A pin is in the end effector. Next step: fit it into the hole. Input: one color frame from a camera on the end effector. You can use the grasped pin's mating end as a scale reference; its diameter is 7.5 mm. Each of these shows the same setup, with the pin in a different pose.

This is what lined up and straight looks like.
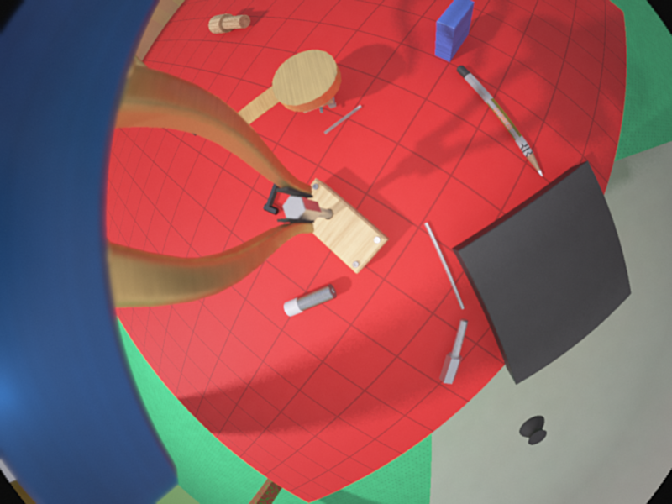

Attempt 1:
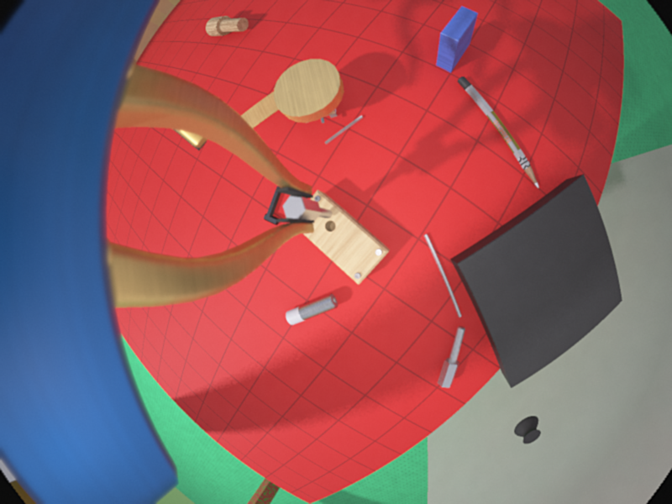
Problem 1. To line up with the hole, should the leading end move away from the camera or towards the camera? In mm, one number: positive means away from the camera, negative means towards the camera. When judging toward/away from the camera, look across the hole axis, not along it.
-2.1
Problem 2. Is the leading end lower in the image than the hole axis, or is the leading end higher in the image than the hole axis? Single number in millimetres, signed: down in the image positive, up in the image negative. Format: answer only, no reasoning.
-9.5
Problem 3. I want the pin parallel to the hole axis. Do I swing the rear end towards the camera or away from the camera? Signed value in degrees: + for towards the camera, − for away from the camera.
2
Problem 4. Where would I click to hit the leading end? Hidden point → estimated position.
[328, 214]
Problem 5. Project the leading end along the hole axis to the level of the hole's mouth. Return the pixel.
[329, 214]
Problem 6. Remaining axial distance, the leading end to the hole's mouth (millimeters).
Can't tell exactly at this size: about 0 to 17 mm. A closer look would settle it.

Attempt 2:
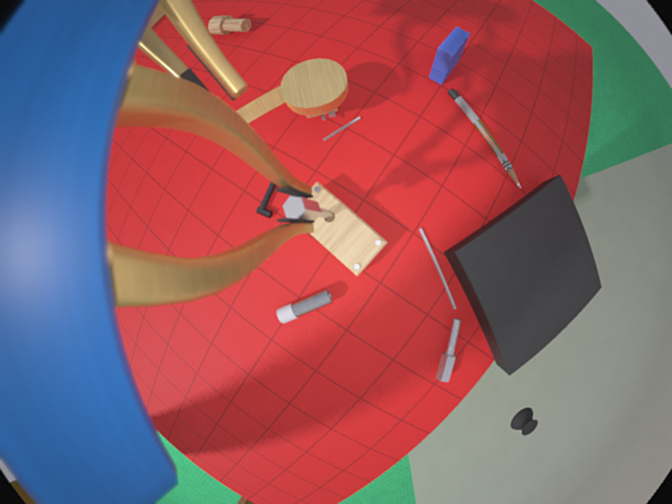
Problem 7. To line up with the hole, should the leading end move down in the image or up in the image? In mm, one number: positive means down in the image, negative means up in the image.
1.9
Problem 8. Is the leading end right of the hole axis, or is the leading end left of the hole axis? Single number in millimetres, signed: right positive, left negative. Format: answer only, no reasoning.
-0.6
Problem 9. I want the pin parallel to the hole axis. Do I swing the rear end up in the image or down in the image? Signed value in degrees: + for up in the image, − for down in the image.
5
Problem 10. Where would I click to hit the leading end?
[328, 214]
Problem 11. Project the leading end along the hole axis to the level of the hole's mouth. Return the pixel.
[328, 214]
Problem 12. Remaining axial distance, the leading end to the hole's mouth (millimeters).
Can't tell exactly from nearly end-on: about 0 to 17 mm. A look from the side would help.

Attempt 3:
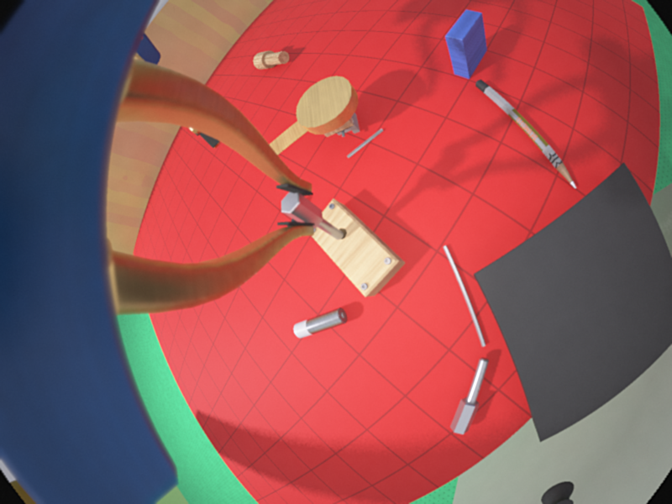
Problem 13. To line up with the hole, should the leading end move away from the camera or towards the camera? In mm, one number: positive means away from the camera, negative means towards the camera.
0.8
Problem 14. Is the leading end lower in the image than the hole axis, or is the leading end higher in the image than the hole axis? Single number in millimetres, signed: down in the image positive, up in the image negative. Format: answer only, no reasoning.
2.1
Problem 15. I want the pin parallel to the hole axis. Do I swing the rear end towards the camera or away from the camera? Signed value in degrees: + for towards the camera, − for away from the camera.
3
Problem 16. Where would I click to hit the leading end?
[339, 235]
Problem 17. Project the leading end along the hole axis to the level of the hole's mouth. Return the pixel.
[341, 236]
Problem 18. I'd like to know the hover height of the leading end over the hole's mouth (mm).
3.0 mm

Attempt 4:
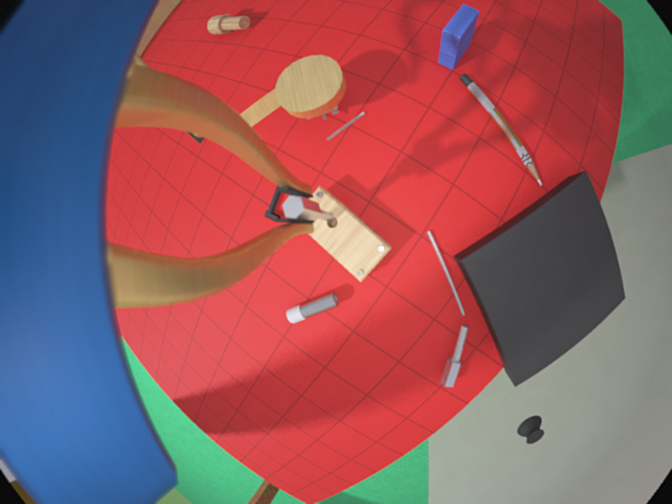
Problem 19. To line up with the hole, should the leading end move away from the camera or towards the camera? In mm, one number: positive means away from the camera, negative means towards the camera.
-2.2
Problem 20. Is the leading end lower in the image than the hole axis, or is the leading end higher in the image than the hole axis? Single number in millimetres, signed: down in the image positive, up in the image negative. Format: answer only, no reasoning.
-4.0
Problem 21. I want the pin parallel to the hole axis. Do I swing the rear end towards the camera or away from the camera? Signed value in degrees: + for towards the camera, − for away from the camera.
4
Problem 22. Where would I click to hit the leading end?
[329, 217]
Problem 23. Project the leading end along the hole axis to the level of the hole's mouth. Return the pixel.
[330, 217]
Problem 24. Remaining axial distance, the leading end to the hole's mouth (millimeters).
Can't tell exactly at this size: about 0 to 15 mm. A closer look would settle it.

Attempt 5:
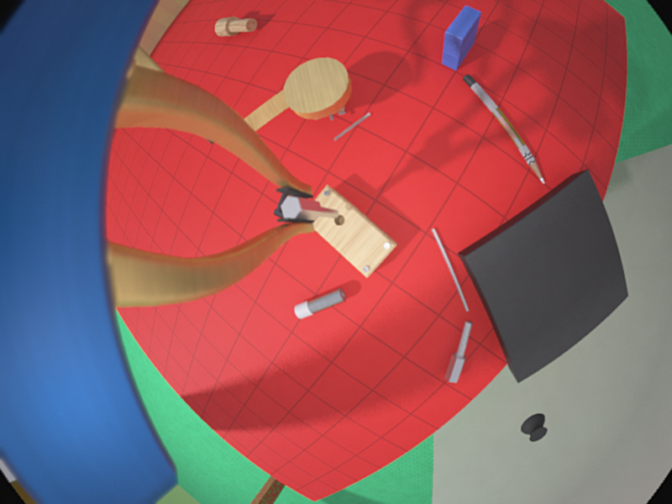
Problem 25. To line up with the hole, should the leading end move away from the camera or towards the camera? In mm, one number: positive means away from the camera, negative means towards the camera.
-2.0
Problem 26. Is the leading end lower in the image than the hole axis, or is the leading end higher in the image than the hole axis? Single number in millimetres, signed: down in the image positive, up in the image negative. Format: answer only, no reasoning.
-4.4
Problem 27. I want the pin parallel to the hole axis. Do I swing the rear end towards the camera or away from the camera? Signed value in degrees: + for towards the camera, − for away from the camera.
7
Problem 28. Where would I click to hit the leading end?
[334, 213]
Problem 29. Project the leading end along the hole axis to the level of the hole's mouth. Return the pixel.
[338, 214]
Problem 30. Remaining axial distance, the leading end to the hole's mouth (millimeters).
Can't tell exactly at this size: about 2 to 23 mm. A closer look would settle it.

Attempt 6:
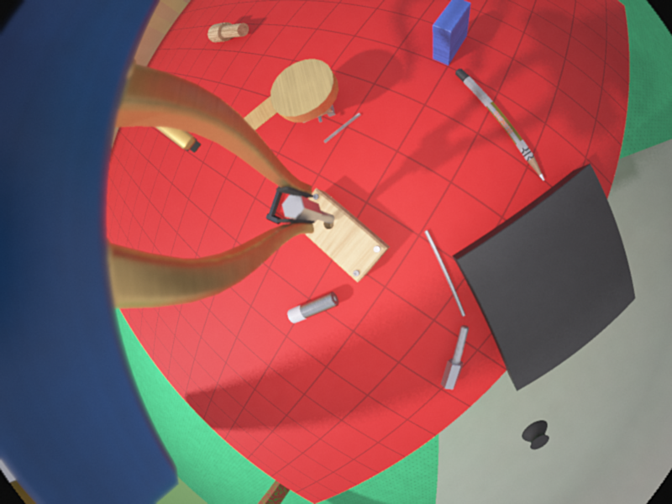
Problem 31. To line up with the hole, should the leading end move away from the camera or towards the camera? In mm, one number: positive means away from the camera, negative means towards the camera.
2.5
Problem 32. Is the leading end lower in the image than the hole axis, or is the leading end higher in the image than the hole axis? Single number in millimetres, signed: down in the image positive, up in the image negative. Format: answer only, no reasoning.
-4.1
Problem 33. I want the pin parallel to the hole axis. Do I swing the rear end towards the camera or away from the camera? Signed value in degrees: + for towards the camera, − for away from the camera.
1
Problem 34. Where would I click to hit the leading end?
[330, 218]
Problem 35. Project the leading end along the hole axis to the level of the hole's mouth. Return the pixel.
[332, 219]
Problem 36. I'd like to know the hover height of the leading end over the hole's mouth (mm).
3.0 mm

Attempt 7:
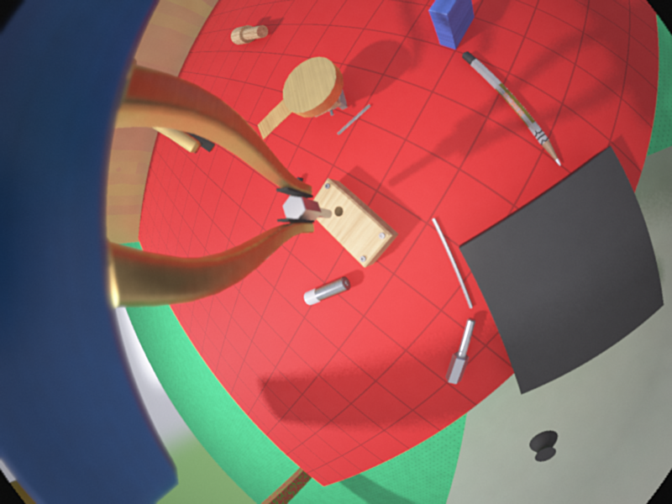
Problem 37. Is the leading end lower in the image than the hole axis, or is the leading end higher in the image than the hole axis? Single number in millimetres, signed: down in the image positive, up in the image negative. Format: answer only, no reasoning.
2.6
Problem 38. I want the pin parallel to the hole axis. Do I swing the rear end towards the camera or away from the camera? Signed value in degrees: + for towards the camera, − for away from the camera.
-13
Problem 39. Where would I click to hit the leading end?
[328, 214]
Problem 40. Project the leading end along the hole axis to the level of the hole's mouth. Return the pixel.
[338, 214]
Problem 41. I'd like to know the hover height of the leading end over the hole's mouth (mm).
17.0 mm
